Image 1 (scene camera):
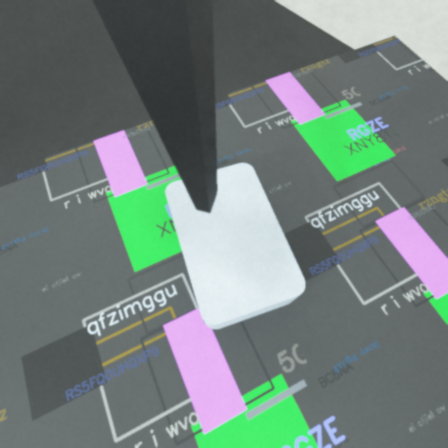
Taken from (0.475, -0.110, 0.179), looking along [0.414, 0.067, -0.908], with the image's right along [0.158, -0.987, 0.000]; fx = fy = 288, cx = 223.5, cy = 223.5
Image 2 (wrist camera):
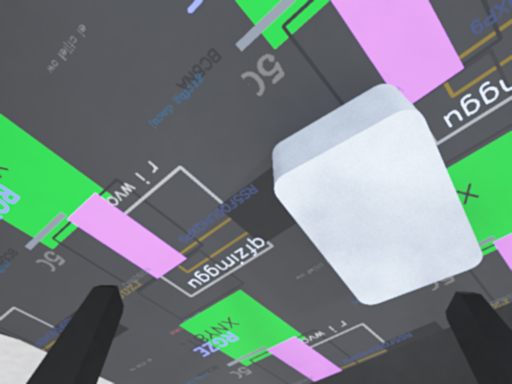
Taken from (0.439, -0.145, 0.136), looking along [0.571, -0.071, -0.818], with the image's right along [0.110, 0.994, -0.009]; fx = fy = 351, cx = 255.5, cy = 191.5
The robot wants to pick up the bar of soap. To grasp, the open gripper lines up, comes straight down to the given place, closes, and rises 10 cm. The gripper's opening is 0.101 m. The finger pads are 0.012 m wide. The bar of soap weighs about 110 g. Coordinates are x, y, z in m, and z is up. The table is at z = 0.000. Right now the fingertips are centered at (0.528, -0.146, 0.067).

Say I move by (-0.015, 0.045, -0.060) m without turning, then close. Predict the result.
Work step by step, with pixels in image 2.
Open fingertips: (261, 146) and (506, 151)
Their height above the table: 0.007 m
Way in: clear.
The fingers overlap it by 0.019 m from their tips.
Width at the pads: 0.064 m
Once gripped, the pads press on it about 25° from head-on.
Weight: about 110 g
Center of mass: (376, 207), 0.028 m horizontally from the middle of where it's gripped
The pads can hold that.
Answer: It's held firmly, and lifts cleanly.
